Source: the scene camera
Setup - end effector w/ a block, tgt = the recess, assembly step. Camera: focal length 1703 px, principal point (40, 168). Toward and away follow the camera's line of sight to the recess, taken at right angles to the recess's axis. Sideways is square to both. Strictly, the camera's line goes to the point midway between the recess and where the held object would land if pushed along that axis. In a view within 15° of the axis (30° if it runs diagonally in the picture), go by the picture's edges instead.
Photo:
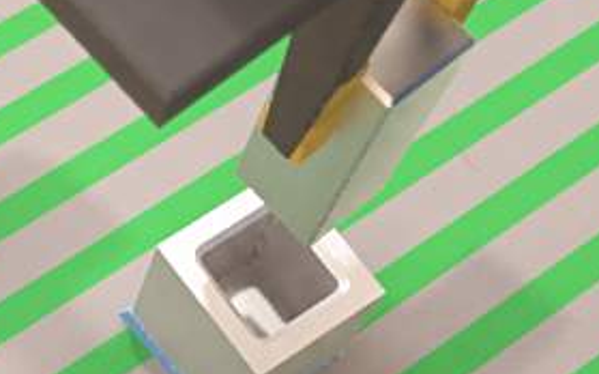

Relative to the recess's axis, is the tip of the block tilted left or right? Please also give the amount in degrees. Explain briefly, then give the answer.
Tip at (307, 181)
30 mm back along its center line: (355, 93)
If it were straight, that would be at (355, 93)
The difference has a component of 0.0 px right
At about 6.79 px/mm, that's 0.0 / 6.79 = 0.0 mm
Its rear end leans asin(0.0 / 30) = 0° that way
=> 0 degrees

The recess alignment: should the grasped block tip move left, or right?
right

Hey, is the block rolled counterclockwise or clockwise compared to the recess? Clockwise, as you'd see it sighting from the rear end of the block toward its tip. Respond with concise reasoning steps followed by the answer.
Across its tip, its midline runs from (273, 146) to (341, 217)
Matched to the recess, that would run from (276, 144) to (337, 219)
So it's rolled about 5° counterclockwise
=> counterclockwise

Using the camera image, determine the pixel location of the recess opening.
(271, 269)

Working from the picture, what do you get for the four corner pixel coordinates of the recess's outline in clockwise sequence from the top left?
(198, 254), (279, 203), (345, 283), (263, 337)

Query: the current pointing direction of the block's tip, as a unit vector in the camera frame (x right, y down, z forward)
[-0.10, 0.45, 0.89]

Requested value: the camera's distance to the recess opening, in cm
31.1 cm

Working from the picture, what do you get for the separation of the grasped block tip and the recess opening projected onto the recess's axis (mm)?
32.3 mm

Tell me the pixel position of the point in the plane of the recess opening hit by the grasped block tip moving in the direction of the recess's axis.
(264, 259)
